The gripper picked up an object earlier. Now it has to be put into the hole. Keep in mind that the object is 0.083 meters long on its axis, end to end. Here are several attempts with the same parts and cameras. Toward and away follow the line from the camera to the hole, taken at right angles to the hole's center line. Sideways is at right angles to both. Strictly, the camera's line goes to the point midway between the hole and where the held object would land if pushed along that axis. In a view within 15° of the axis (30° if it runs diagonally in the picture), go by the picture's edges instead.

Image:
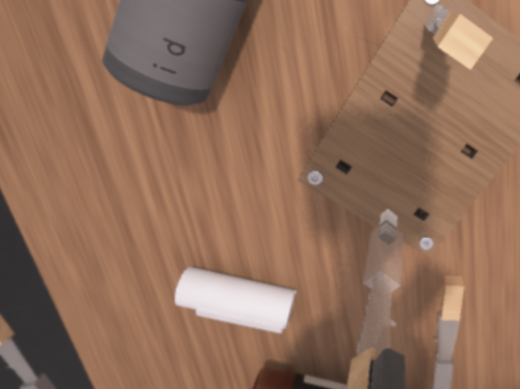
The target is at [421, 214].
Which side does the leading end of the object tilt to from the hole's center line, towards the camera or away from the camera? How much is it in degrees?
towards, 11 degrees
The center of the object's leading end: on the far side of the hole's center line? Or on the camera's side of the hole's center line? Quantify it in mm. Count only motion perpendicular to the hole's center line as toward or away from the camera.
camera's side, 9.1 mm
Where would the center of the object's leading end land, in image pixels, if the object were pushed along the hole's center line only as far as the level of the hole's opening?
[390, 194]

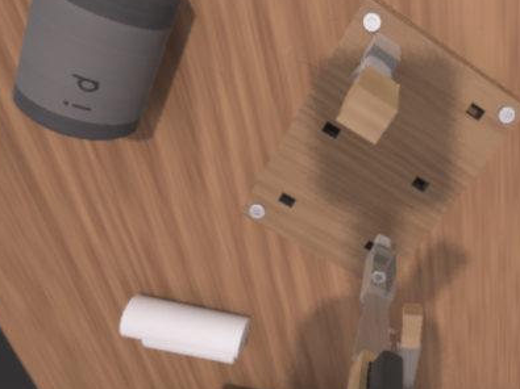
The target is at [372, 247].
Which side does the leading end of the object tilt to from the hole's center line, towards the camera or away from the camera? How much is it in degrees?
away, 1 degree
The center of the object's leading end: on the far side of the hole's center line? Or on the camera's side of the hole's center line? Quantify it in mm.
camera's side, 5.4 mm
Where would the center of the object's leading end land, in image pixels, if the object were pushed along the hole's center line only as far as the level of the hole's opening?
[382, 236]

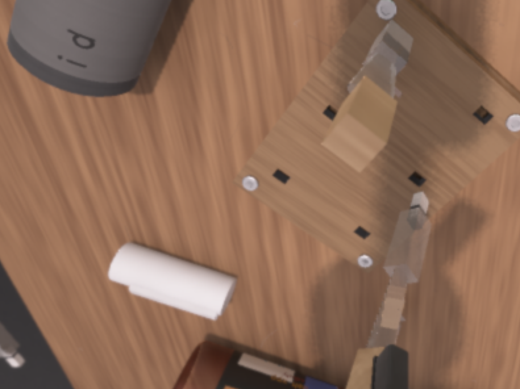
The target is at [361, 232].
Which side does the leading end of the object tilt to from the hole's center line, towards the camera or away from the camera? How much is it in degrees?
towards, 10 degrees
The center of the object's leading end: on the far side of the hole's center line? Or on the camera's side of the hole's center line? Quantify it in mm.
camera's side, 23.6 mm
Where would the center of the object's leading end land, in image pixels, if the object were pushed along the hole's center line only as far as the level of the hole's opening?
[422, 191]

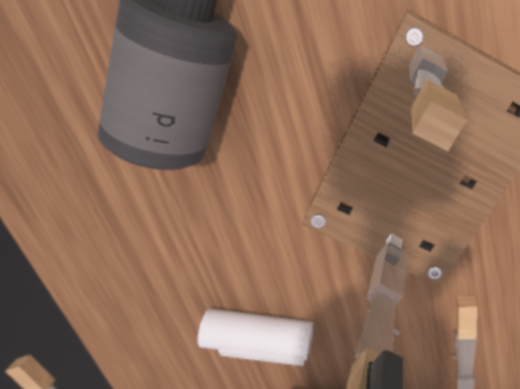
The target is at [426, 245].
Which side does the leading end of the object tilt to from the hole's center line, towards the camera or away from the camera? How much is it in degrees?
away, 1 degree
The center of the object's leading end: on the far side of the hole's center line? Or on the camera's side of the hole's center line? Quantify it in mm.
camera's side, 11.3 mm
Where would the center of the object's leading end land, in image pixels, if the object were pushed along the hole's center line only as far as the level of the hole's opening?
[395, 223]

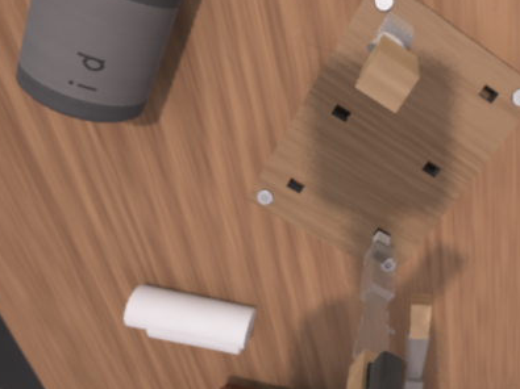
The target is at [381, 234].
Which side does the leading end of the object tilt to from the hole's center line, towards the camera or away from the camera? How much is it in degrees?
0 degrees
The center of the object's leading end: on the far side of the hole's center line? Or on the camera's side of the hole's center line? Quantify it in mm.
0.0 mm
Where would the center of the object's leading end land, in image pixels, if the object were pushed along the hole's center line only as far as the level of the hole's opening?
[381, 234]

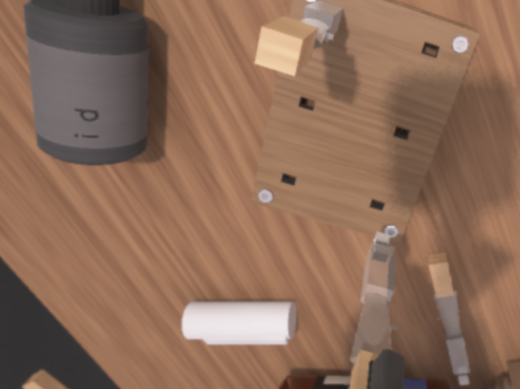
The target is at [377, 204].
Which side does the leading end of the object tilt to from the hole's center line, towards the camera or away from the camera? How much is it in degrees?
0 degrees
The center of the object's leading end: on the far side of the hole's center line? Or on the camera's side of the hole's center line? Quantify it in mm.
far side, 3.2 mm
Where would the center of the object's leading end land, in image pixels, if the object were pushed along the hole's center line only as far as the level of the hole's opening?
[383, 212]

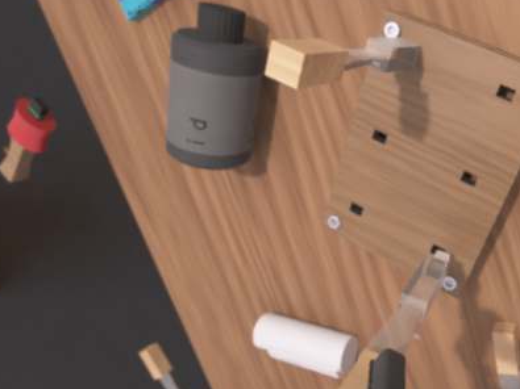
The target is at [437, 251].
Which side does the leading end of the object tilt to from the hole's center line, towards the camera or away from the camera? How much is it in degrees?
towards, 1 degree
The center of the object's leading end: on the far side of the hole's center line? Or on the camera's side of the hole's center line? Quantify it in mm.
camera's side, 2.8 mm
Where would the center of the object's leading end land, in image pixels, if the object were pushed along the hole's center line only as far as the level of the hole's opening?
[446, 250]

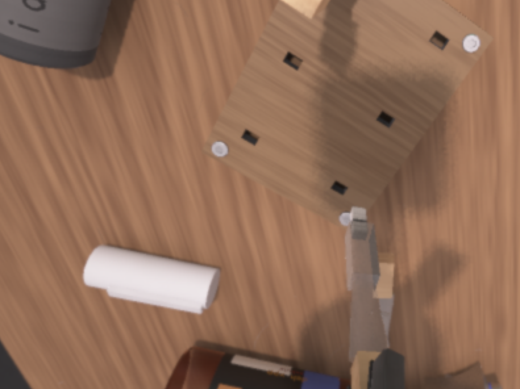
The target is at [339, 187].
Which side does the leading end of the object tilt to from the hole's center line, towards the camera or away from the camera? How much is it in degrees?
towards, 8 degrees
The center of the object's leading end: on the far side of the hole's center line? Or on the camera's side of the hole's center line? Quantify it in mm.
far side, 2.2 mm
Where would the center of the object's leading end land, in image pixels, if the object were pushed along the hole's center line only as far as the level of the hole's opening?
[359, 197]
